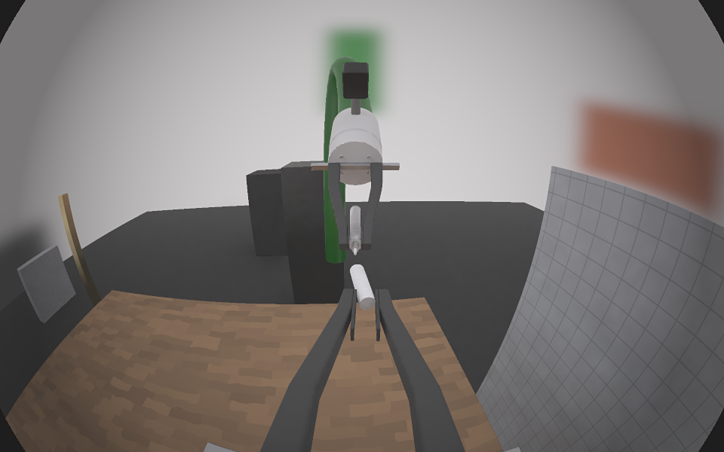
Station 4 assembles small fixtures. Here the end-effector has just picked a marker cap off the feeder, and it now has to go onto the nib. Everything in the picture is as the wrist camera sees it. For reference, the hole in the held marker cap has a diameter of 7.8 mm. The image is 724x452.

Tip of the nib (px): (355, 254)
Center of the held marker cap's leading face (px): (356, 269)
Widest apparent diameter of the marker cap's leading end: 14 px
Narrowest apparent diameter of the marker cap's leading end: 11 px
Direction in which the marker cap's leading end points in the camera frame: [-0.19, -0.40, 0.90]
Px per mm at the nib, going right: 1.1
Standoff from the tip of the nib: 28.5 mm
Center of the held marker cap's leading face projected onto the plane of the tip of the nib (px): (356, 252)
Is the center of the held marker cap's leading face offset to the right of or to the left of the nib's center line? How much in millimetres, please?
Right, 1.3 mm
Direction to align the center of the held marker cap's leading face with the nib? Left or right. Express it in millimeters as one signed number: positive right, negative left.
-1.3
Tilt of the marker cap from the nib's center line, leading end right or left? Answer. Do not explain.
Left
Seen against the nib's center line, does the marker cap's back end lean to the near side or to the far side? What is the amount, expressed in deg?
Far side, 2°
